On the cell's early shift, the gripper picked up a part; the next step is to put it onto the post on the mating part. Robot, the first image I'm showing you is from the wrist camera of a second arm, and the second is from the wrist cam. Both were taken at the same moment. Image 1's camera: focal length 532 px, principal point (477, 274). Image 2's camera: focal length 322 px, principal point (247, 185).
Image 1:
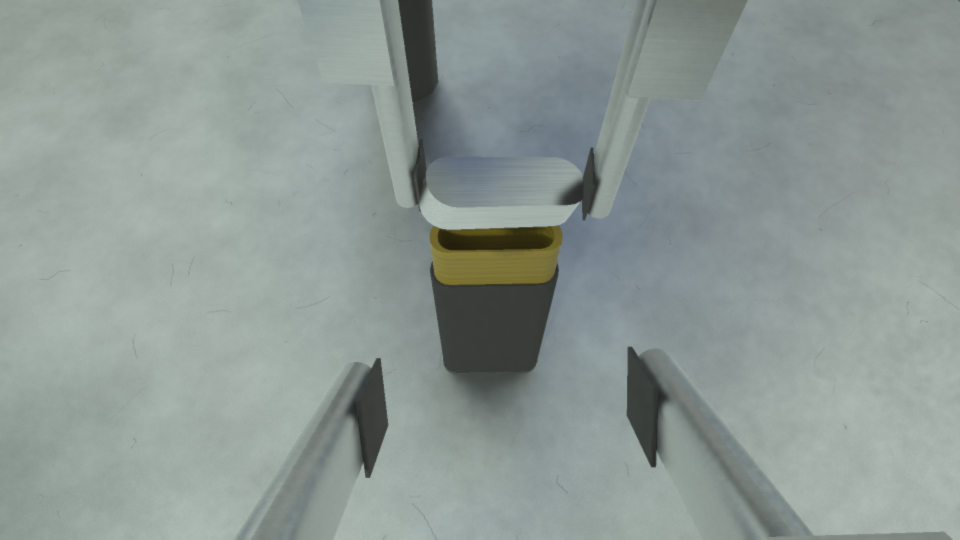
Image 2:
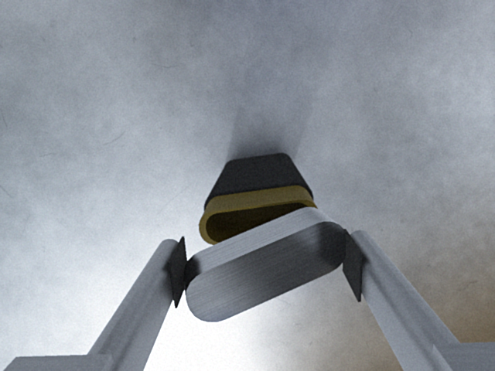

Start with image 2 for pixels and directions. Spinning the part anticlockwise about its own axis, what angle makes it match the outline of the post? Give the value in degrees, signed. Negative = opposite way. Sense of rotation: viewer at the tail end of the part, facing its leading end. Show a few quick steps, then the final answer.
Across its leading end, its midline runs from (186, 283) to (327, 222)
Matched to the post, that would run from (182, 271) to (329, 234)
So it's rolled about 10° anticlockwise
Answer: -10

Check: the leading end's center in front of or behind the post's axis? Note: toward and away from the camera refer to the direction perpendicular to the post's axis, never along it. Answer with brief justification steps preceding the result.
Image 2: leading end at (259, 252), post at (258, 222)
Image 1: leading end at (497, 204), post at (496, 235)
Let g be the gap along the axis, d the offset away from image 2's camera, and s the offset to the right in image 2
s ≈ 0.1 mm
In image 2 it looks 10.4 mm out along the axis: 0.35 g + 0.94 d = 10.4
In image 1 it looks 10.9 mm out along the axis: 0.58 g - 0.81 d - 0.04 s = 10.9
Solving: g = 22.5 mm, d = 2.7 mm
Answer: behind

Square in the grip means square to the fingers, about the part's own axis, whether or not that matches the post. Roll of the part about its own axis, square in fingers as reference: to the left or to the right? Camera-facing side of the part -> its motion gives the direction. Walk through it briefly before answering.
Across its leading end, its midline runs from (186, 283) to (327, 222)
Square in the fingers, that would run from (181, 265) to (329, 239)
So it's rolled about 15° to the left
Answer: left

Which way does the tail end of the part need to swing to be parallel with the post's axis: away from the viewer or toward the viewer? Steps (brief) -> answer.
Leading end at (259, 252)
10 mm back along its center line: (267, 266)
If it were straight, that would be at (259, 265)
The difference has a component of 1.3 px away from the viewer
At about 2.76 px/mm, that's 1.3 / 2.76 = 0.5 mm
Its tail end leans asin(0.5 / 10) = 3° that way, so its leading end points toward the viewer
Answer: toward

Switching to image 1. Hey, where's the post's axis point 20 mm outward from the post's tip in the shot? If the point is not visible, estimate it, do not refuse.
(497, 202)

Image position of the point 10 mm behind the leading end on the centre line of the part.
(505, 187)

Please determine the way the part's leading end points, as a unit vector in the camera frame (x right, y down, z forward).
[-0.25, 0.43, 0.87]

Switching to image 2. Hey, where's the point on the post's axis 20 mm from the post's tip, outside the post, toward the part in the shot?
(258, 242)

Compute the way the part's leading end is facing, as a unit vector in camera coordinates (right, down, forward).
[-0.23, -0.27, 0.93]

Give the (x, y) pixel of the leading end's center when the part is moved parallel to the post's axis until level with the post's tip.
(258, 228)

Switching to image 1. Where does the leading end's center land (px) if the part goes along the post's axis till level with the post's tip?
(495, 240)
